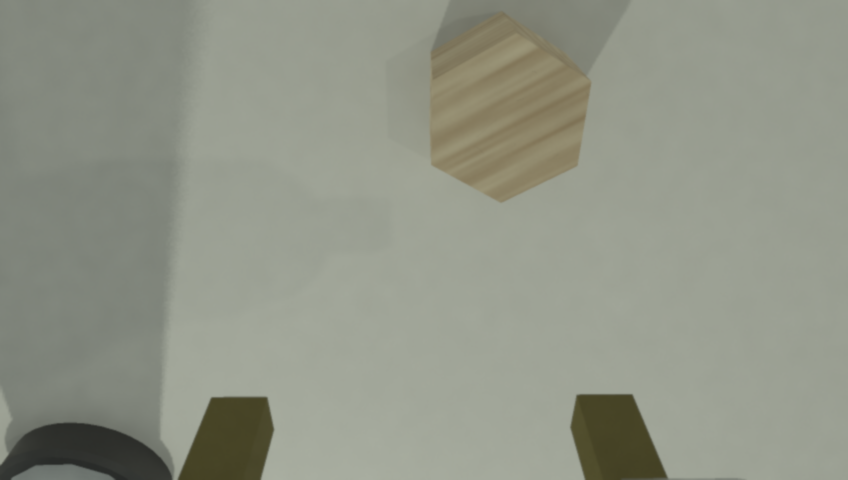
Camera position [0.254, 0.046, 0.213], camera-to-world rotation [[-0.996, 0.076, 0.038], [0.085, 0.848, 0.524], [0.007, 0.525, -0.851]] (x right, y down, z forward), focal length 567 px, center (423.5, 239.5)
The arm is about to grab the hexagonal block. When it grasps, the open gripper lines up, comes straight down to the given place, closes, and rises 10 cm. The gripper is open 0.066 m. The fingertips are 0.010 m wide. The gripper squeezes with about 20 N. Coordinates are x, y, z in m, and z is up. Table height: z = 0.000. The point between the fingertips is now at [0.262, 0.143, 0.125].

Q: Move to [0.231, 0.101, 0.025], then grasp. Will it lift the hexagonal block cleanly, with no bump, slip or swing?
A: Yes
